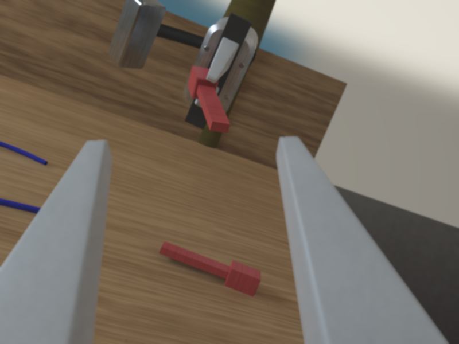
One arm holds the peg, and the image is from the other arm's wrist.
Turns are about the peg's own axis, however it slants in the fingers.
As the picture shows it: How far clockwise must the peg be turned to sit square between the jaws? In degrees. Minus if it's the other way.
9
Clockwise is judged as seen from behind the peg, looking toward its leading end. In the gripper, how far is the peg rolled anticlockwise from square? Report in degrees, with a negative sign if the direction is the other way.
-9
